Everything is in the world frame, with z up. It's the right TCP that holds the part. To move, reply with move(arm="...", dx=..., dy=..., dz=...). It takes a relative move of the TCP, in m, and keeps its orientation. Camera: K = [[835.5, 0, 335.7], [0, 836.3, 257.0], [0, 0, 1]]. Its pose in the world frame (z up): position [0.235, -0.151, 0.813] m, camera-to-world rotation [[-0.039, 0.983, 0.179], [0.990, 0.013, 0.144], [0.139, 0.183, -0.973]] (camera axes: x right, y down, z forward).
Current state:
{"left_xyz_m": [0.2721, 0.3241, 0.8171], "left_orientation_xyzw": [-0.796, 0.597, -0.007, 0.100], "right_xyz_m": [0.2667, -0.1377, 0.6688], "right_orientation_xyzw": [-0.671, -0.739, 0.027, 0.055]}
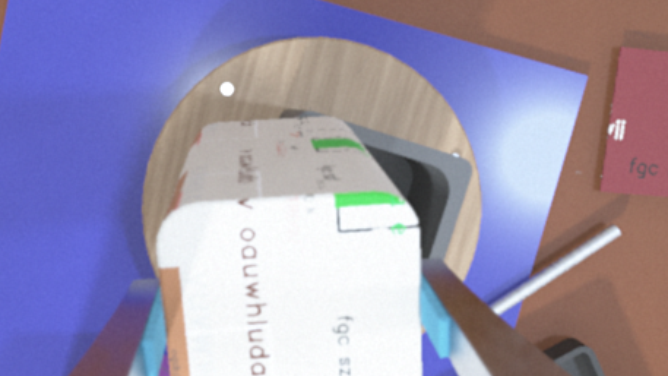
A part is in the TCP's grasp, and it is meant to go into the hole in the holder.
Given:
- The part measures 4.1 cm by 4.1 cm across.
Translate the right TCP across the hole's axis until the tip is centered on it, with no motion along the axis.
move(arm="right", dx=0.0074, dy=0.0242, dz=0.0000)
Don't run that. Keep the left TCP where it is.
move(arm="left", dx=0.0000, dy=0.0000, dz=0.0000)
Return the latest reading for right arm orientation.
[-0.671, -0.739, 0.027, 0.055]
